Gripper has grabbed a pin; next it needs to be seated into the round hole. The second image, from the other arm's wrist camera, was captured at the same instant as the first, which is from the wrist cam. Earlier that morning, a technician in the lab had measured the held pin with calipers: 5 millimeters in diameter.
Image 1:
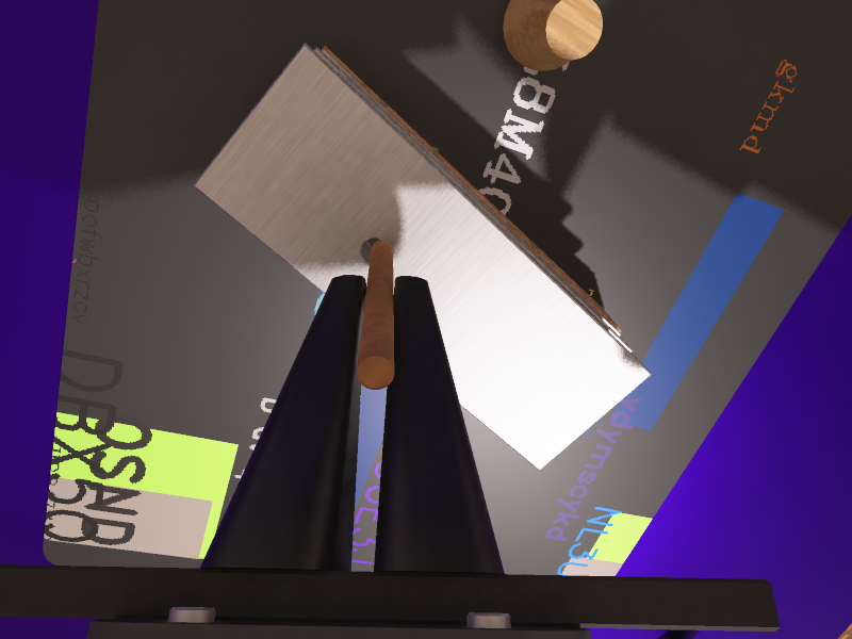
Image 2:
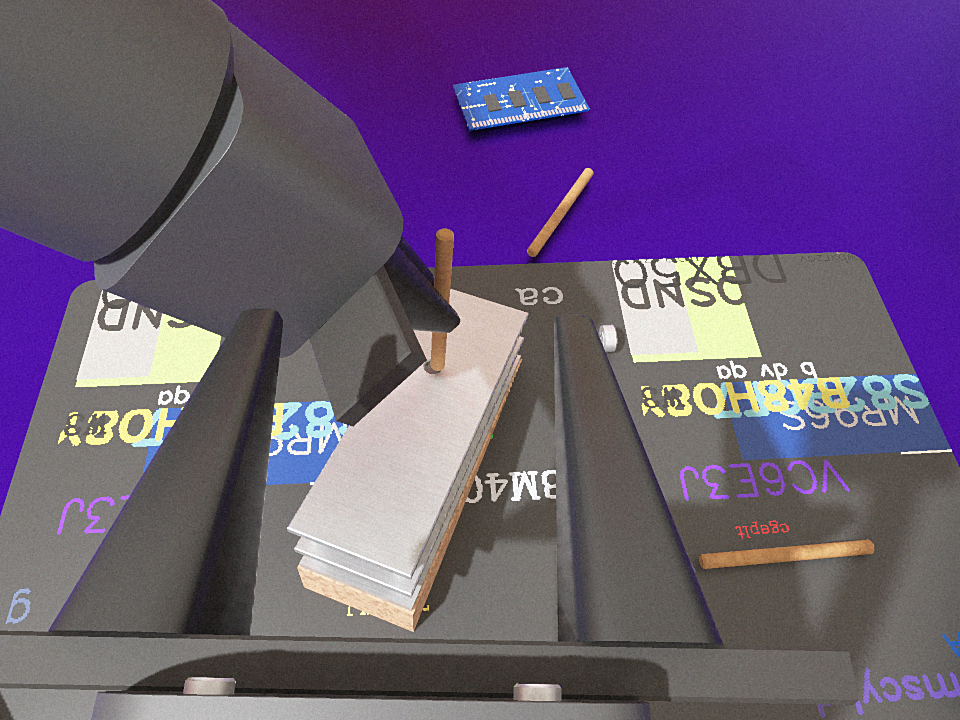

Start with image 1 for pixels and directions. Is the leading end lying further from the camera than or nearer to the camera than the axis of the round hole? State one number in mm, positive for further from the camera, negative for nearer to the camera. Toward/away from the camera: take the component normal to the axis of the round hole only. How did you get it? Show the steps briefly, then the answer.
Image 1: leading end at (382, 250), round hole at (374, 251)
Image 2: leading end at (437, 366), round hole at (433, 366)
Let g be the gap along the axis, d the offset away from image 1's camera, and s the offset to the right in image 1
s ≈ 1.6 mm
In image 1 it looks -0.8 mm out along the axis: 0.27 g + 0.96 d - 0.02 s = -0.8
In image 2 it looks 0.2 mm out along the axis: 0.63 g - 0.07 d - 0.78 s = 0.2
Solving: g = 2.1 mm, d = -1.4 mm
=> -1.4
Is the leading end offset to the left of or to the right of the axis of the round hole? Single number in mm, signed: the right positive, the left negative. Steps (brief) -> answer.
Leading end at (382, 250), round hole at (374, 251)
Gap along the axis ≈ 2.0 mm
Pushed straight in, it lands at (382, 247)
Its miss has a component of 6.9 px to the right
Scale that way ≈ 4.37 px/mm
Offset = 6.9 / 4.37 = 1.6 mm
=> 1.6
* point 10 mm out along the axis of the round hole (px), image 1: (371, 263)
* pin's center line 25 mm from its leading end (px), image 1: (380, 285)
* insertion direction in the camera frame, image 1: [-0.02, -0.37, 0.93]
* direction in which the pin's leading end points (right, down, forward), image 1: [-0.07, -0.37, 0.93]
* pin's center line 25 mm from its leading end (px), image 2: (440, 320)
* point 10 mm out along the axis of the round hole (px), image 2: (433, 348)
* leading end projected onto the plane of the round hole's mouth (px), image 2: (437, 369)
